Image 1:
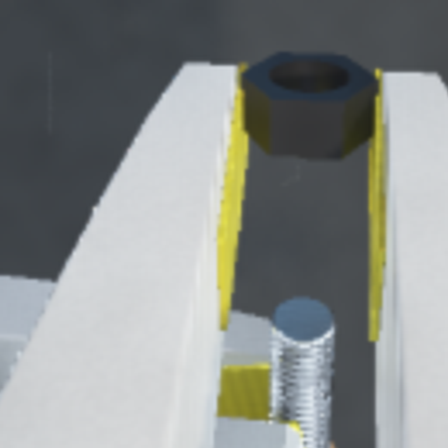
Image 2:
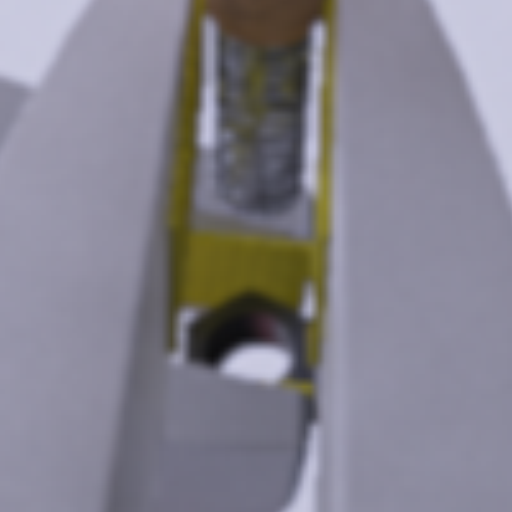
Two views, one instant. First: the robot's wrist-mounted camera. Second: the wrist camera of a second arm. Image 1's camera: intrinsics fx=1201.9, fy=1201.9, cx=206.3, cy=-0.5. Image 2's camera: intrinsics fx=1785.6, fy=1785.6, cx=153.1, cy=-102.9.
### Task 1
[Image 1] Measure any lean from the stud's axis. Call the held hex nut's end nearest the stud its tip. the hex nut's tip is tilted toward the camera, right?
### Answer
yes
